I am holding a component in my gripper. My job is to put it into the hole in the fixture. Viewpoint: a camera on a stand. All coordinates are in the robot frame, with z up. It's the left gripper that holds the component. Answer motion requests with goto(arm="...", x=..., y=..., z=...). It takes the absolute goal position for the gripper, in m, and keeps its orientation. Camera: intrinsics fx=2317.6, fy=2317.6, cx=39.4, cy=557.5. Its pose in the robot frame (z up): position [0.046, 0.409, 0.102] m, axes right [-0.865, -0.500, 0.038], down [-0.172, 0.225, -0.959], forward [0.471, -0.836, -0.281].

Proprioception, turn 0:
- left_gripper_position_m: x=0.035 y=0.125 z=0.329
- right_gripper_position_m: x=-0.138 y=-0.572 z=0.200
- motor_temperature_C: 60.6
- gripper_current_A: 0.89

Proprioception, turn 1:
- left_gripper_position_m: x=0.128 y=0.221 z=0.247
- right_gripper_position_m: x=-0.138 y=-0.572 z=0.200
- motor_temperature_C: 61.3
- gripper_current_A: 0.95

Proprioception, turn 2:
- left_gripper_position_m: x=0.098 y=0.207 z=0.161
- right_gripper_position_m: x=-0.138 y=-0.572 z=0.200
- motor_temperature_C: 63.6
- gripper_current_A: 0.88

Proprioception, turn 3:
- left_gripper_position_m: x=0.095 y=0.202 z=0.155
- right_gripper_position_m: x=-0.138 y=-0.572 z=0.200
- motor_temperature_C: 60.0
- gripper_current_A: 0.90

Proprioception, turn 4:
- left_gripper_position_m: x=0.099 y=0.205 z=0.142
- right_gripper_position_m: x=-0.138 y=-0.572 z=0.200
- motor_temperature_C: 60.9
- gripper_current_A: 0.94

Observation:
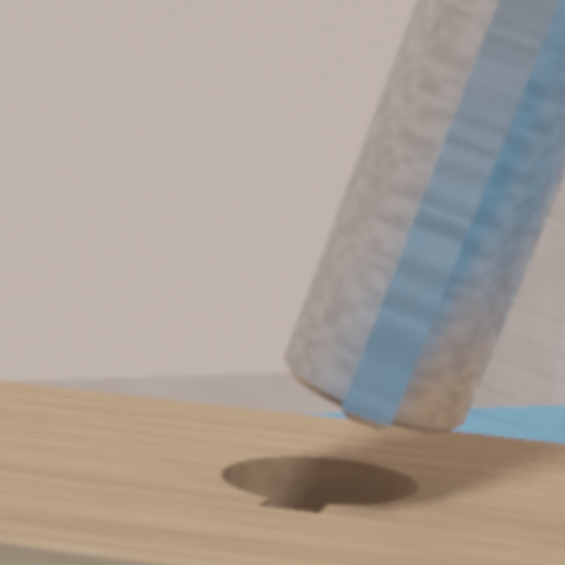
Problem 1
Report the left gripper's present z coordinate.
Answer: 0.142 m

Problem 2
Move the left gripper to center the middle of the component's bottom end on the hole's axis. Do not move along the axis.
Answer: goto(arm="left", x=0.104, y=0.203, z=0.142)

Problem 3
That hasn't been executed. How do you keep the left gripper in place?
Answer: goto(arm="left", x=0.099, y=0.205, z=0.142)
